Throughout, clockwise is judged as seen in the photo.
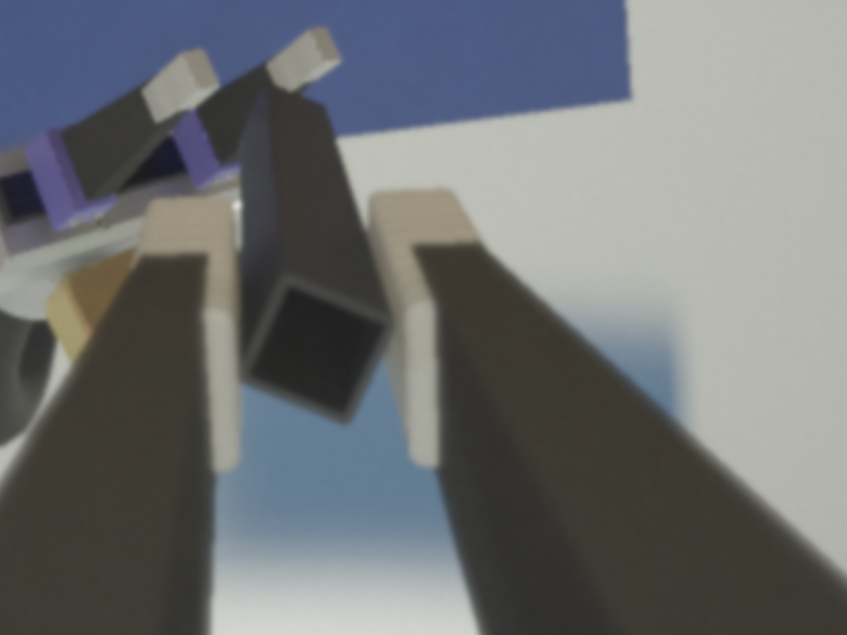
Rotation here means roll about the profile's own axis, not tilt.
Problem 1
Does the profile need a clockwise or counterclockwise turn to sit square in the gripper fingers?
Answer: counterclockwise
